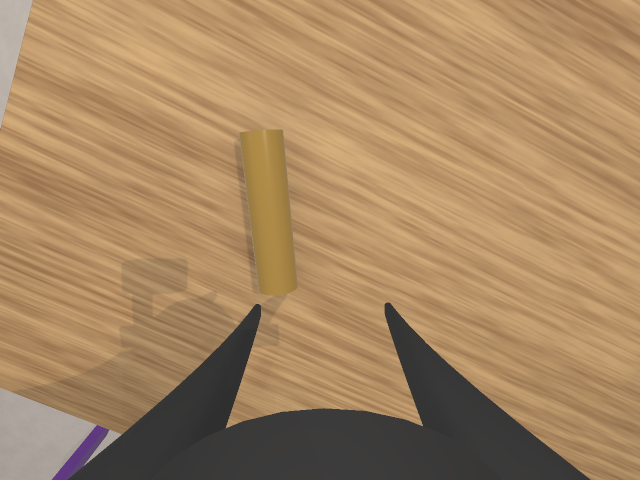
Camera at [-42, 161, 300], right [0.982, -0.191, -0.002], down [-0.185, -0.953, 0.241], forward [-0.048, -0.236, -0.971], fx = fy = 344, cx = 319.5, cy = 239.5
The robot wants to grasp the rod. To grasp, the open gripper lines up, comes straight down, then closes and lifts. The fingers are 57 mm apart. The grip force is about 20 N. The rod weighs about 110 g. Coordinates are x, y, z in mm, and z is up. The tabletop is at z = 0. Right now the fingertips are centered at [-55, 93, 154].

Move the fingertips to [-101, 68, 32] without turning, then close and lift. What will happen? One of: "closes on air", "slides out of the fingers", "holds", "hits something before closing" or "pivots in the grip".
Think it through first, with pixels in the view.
Open fingertips: [238, 282] and [307, 281]
Their height above the table: 32 mm
Way in: clear.
The fingers overlap it by 2 mm from their tips.
They meet a corner or a slope.
That's too steep for friction to hold.
Answer: slides out of the fingers
